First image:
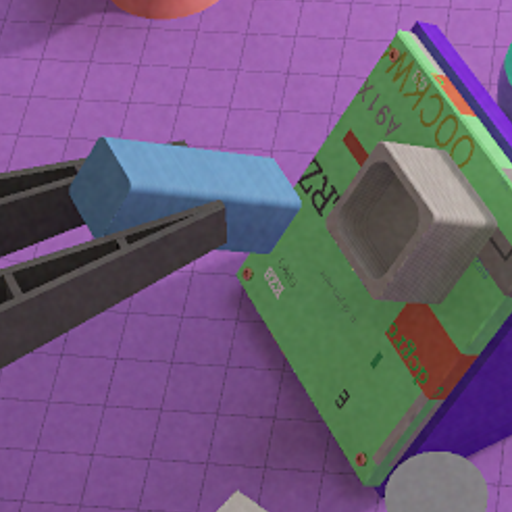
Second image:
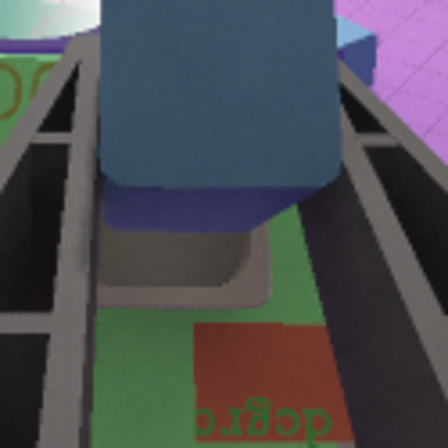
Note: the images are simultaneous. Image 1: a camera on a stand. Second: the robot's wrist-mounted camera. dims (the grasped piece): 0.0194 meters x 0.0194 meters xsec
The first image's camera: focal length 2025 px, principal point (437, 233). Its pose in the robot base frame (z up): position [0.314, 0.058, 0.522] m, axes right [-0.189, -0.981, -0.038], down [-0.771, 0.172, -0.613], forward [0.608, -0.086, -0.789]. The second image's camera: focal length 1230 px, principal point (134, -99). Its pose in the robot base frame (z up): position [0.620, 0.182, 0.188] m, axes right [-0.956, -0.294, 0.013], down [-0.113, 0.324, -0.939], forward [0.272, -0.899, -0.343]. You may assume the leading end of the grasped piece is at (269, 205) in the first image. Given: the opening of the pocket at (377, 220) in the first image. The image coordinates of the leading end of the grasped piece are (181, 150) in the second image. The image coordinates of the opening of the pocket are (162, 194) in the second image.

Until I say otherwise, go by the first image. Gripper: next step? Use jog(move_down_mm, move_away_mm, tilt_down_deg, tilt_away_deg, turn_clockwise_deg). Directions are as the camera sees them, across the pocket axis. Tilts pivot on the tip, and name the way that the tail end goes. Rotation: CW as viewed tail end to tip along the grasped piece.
jog(0.5, 1.6, 0, 0, 0)
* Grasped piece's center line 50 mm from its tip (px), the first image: (113, 189)
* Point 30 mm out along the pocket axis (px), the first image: (296, 210)
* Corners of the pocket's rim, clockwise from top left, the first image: (380, 151), (425, 217), (375, 288), (331, 222)
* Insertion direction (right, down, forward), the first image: [0.71, 0.08, 0.70]
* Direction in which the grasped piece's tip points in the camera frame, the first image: [0.71, 0.07, 0.70]
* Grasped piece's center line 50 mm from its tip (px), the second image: (214, 75)
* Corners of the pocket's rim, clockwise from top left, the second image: (76, 106), (247, 107), (252, 287), (72, 286)
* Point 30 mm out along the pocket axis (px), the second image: (170, 172)
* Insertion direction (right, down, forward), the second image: [-0.01, 0.32, 0.95]
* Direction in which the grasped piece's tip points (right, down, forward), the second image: [-0.02, 0.32, 0.95]
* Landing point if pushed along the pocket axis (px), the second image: (168, 185)
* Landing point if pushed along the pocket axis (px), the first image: (381, 218)
